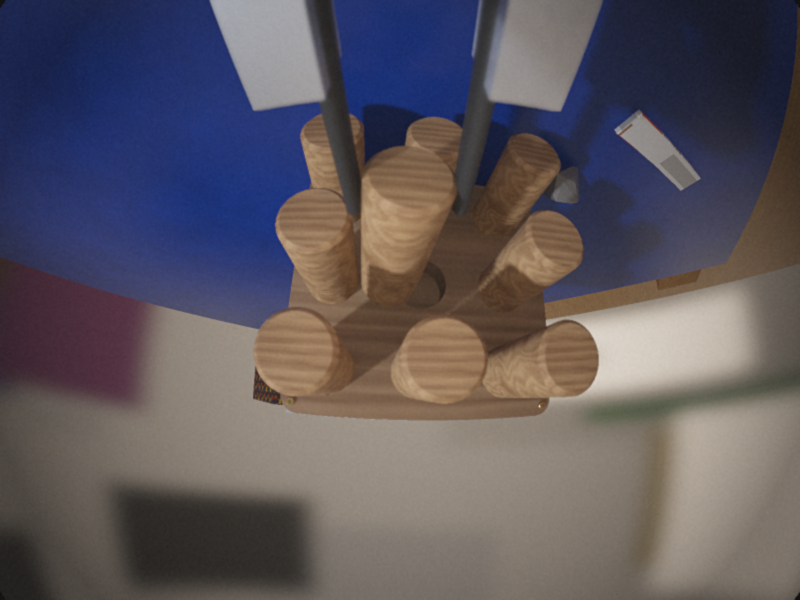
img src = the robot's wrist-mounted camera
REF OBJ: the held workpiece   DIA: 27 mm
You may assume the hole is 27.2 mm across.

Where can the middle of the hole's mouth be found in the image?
[420, 283]

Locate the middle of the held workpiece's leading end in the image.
[388, 281]

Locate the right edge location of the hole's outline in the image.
[445, 290]

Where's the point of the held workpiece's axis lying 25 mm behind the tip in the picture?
[393, 258]

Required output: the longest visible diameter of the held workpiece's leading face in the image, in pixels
48 px

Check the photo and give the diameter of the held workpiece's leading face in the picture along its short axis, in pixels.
44 px

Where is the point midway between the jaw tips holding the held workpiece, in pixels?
[407, 202]

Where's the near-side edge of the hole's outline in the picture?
[414, 307]

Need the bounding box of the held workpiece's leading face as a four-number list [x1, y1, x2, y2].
[364, 260, 412, 304]

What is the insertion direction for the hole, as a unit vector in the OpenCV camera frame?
[-0.08, 0.29, 0.95]

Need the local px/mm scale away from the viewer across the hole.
1.8

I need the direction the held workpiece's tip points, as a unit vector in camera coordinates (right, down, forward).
[-0.11, 0.33, 0.94]

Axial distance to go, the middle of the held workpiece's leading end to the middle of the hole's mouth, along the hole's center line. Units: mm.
6.2 mm

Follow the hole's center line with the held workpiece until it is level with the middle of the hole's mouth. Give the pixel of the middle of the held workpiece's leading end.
[388, 285]

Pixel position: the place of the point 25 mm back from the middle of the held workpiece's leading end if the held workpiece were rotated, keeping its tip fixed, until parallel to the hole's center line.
[391, 260]

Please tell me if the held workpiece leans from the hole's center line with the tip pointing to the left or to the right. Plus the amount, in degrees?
Left, 1°

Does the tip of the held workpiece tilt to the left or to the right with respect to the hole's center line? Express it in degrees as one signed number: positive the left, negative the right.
1

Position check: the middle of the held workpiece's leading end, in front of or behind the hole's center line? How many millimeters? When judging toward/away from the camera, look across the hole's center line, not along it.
In front, 5.9 mm

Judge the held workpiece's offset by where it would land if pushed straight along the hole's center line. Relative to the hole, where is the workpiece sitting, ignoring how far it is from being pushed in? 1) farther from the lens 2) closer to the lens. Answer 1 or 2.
2

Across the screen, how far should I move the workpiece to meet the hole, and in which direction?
15.4 mm to the right

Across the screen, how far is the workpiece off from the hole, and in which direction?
15.4 mm to the left

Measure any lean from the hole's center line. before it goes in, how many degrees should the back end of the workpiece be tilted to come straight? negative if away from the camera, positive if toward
+3°

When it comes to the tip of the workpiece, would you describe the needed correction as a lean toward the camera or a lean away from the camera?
Away
